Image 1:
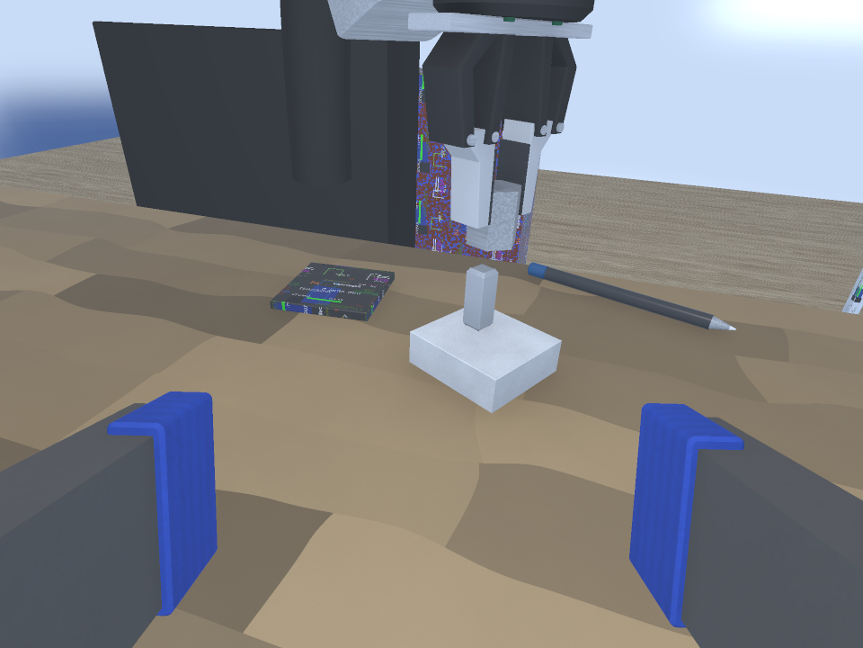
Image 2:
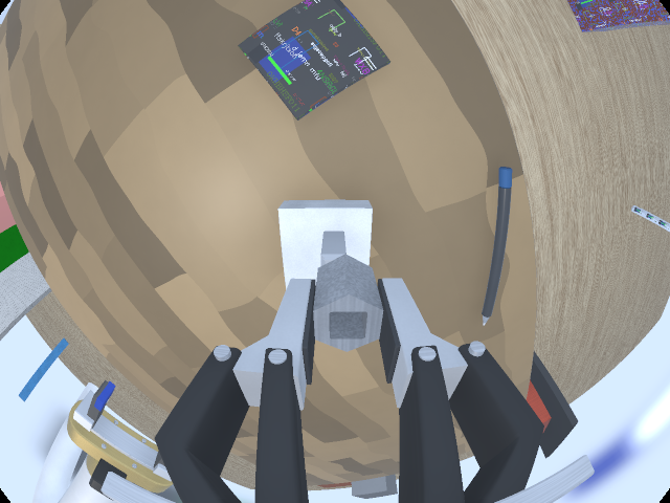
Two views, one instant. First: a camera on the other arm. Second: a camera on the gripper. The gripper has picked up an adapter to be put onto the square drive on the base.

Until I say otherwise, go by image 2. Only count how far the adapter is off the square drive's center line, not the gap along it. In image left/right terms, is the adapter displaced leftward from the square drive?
No

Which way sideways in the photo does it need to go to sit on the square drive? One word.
left

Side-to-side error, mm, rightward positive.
5 mm
